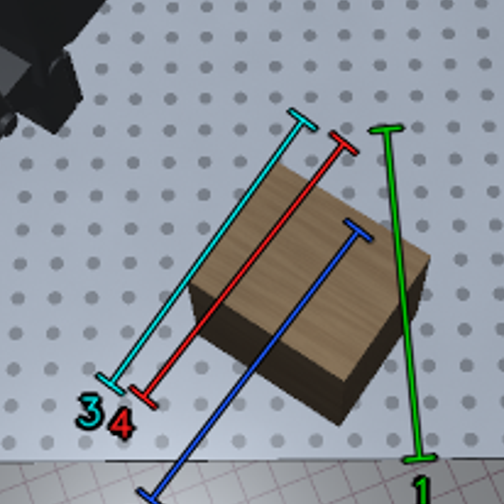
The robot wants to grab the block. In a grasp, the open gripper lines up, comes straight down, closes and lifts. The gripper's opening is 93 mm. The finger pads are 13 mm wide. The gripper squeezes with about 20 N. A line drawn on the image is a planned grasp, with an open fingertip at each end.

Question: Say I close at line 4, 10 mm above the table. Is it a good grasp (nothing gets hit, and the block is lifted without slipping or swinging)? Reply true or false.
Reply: true
